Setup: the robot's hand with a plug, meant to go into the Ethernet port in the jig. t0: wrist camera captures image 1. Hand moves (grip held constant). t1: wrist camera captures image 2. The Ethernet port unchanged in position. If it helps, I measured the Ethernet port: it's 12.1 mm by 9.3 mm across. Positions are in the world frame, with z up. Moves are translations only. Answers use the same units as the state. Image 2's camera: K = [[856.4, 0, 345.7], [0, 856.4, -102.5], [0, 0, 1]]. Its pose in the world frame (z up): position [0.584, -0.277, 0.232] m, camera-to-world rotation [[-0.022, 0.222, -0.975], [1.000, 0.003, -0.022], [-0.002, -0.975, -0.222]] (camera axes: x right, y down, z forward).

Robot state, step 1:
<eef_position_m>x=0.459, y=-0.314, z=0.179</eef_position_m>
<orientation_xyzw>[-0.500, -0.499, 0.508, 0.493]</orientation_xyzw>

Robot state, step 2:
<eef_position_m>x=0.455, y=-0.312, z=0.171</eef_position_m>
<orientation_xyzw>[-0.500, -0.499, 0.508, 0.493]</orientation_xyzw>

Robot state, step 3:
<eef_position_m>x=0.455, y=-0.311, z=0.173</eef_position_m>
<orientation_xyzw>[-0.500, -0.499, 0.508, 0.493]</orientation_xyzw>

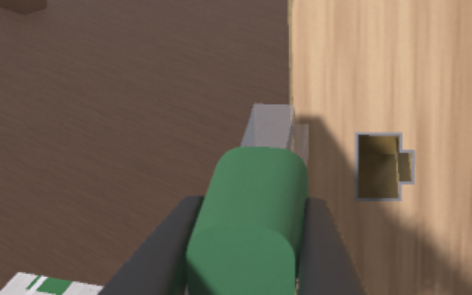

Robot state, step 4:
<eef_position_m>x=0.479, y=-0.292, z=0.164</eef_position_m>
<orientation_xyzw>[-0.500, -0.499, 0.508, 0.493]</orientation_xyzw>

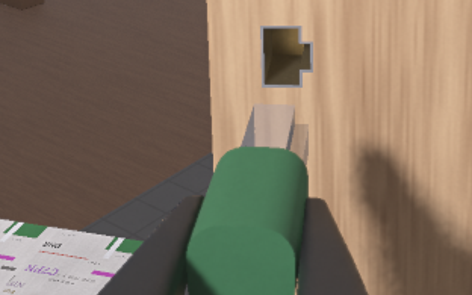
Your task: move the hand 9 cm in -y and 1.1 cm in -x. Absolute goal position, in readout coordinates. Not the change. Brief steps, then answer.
Now at x=0.479, y=-0.292, z=0.164
Move by x=-0.011, y=-0.090, z=0.000
x: 0.479 - 0.011 = 0.468
y: -0.292 - 0.090 = -0.382
z: 0.164 + 0.000 = 0.164
Answer: x=0.468, y=-0.382, z=0.164
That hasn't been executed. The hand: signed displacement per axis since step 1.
x=0.020, y=0.022, z=-0.015
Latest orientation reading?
[-0.500, -0.499, 0.508, 0.493]
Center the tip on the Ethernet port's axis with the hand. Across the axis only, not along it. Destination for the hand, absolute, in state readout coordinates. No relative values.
x=0.479, y=-0.294, z=0.164
